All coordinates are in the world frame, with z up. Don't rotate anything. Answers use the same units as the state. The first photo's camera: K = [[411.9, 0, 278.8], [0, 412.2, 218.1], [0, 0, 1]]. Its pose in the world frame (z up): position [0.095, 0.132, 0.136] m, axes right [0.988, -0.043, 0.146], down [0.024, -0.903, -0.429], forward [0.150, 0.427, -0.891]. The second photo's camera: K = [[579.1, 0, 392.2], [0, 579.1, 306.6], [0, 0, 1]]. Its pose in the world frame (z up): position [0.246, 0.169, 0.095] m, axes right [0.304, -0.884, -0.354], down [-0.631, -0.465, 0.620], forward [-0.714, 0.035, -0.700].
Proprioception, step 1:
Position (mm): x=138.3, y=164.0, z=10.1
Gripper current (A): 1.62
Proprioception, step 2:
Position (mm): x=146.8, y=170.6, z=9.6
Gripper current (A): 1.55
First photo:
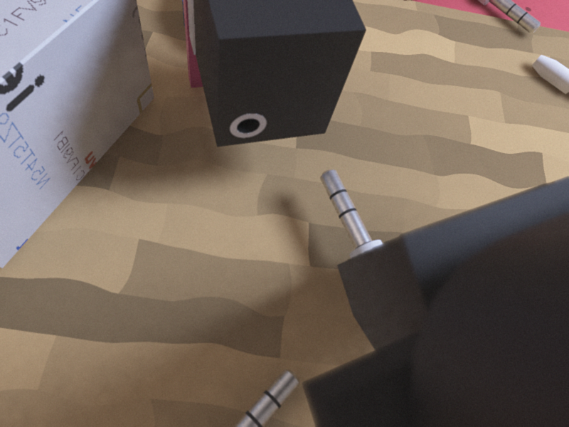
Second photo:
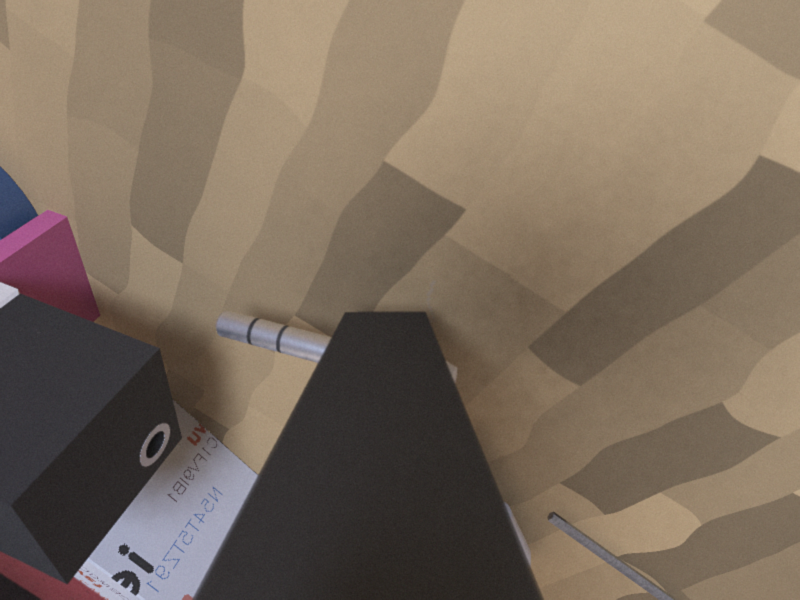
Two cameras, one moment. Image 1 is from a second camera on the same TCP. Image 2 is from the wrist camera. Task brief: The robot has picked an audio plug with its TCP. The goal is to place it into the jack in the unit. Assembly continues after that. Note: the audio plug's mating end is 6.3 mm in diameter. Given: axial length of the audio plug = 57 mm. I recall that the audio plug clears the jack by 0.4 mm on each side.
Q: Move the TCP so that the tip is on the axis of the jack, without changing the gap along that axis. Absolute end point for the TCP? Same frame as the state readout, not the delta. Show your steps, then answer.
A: Now at x=146.8, y=170.6, z=9.6
Move by x=-27.7, y=-5.9, z=20.8
x: 146.8 - 27.7 = 119.1
y: 170.6 - 5.9 = 164.7
z: 9.6 + 20.8 = 30.4
Final answer: x=119.1, y=164.7, z=30.4
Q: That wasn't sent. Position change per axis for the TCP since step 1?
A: x=8.5, y=6.6, z=-0.5
